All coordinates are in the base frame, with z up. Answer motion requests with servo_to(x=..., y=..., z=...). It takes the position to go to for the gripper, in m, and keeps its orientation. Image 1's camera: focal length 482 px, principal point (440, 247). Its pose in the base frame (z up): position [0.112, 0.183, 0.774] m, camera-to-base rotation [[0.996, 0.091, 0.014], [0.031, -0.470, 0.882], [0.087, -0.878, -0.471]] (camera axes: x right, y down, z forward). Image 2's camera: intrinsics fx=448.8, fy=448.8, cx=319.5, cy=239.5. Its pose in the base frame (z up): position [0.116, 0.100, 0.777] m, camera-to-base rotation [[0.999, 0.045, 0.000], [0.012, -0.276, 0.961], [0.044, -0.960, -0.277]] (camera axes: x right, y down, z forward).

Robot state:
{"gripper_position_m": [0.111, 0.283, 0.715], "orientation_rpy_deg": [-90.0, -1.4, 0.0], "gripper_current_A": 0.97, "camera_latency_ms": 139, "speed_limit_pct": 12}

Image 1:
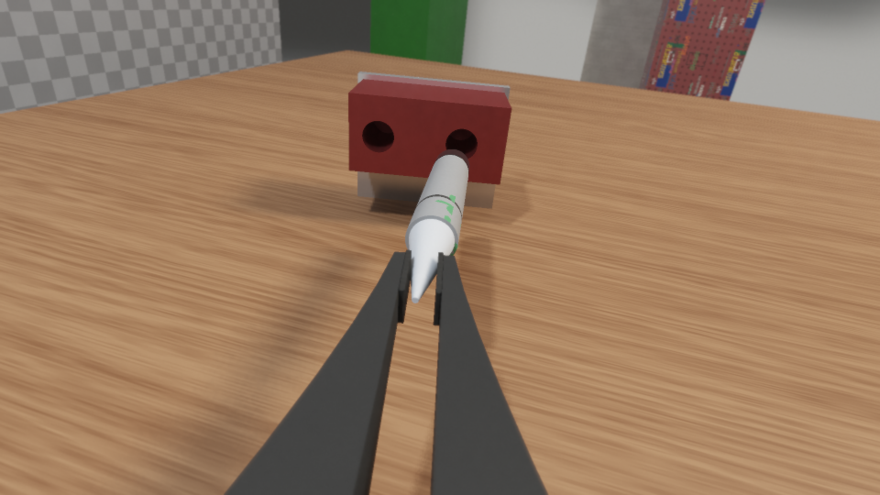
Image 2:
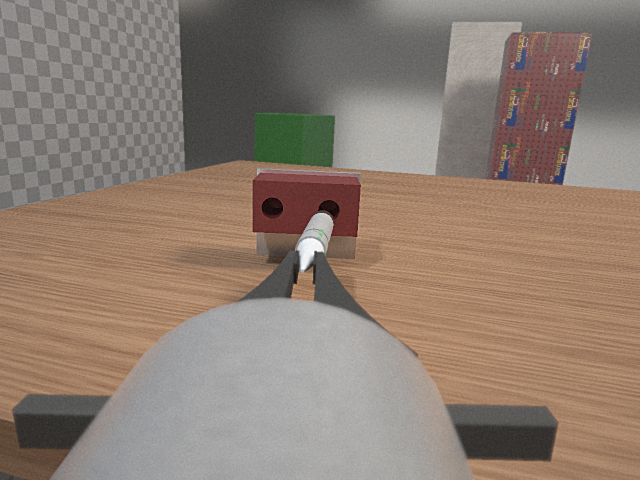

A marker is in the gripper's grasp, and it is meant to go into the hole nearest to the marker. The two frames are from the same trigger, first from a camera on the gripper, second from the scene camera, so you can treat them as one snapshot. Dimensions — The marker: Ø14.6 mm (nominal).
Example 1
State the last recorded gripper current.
0.97 A

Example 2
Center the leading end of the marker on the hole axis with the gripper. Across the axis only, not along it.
servo_to(x=0.115, y=0.283, z=0.715)

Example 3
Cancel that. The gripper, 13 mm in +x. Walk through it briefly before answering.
Now at [0.111, 0.283, 0.715]
Move by [0.013, 0.000, 0.000]
x: 0.111 + 0.013 = 0.124
y: 0.283 + 0.000 = 0.283
z: 0.715 + 0.000 = 0.715
=> servo_to(x=0.124, y=0.283, z=0.715)
